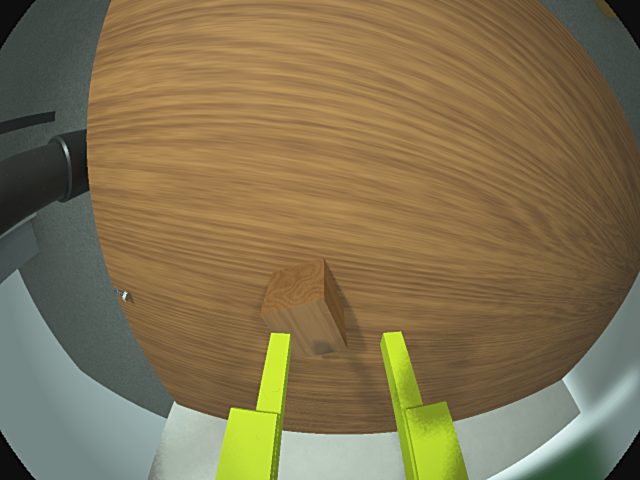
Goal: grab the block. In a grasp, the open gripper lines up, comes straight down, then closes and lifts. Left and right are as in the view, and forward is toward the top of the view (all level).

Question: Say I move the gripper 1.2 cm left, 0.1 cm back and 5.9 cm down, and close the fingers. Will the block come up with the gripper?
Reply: No

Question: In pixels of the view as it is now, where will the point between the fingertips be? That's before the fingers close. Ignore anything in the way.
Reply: [318, 282]

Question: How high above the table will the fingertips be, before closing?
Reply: 3.6 cm
